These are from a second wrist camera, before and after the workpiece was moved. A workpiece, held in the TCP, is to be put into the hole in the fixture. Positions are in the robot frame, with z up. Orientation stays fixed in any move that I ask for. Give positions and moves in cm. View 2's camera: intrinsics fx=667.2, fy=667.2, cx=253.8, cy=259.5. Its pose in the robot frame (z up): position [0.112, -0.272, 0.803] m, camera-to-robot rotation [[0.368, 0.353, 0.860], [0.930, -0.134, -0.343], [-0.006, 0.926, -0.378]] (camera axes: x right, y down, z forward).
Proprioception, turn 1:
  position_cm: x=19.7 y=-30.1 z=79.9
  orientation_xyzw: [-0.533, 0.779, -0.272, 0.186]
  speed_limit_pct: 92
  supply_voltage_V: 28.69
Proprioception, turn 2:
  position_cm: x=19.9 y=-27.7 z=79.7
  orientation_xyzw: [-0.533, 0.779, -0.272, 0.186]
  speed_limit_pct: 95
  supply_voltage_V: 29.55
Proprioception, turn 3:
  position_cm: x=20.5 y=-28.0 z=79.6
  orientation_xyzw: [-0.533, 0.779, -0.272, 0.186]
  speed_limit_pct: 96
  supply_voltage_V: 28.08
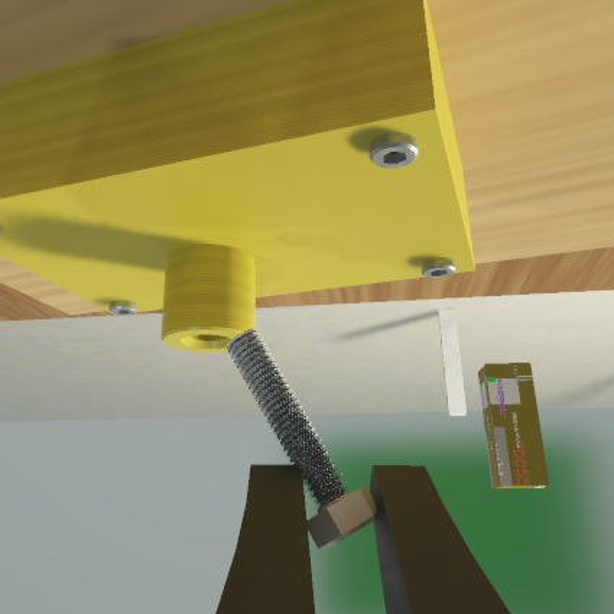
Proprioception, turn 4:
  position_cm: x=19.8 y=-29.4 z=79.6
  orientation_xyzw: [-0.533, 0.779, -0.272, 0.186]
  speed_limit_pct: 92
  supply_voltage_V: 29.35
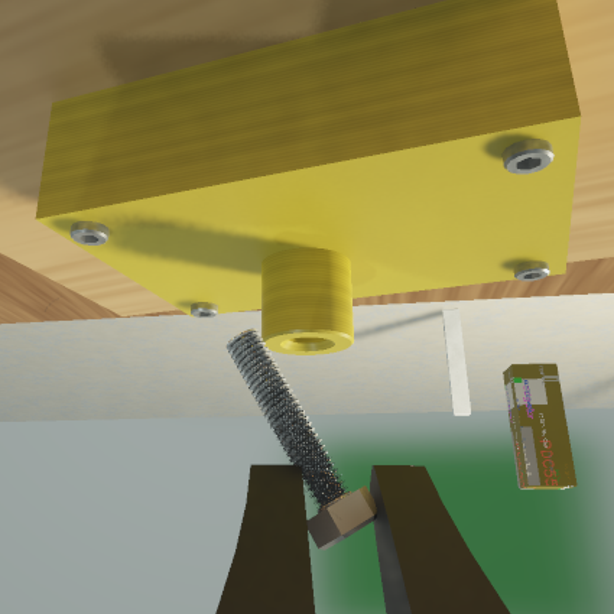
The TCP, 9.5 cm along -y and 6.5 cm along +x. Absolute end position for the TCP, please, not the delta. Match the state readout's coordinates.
x=26.3 y=-38.9 z=79.6

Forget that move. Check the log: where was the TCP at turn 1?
x=19.7 y=-30.1 z=79.9
